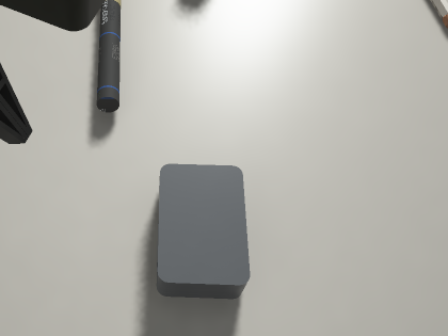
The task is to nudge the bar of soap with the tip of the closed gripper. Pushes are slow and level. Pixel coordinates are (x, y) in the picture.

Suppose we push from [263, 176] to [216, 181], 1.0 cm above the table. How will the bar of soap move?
It slides, and turns counterclockwise by about 25° (seen from above).
